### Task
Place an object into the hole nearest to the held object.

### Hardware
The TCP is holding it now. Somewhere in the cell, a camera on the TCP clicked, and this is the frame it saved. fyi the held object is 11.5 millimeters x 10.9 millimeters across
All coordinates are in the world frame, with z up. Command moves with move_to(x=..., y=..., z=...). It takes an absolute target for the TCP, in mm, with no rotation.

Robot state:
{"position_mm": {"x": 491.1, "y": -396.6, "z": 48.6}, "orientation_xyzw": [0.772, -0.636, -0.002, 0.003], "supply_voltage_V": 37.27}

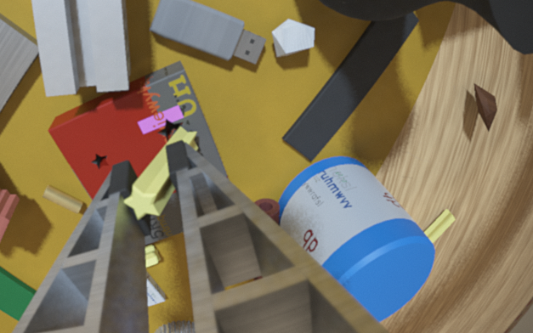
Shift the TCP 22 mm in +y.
move_to(x=491.1, y=-374.6, z=48.6)
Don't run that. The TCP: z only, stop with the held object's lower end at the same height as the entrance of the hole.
move_to(x=491.1, y=-396.6, z=45.6)
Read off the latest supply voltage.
37.27 V
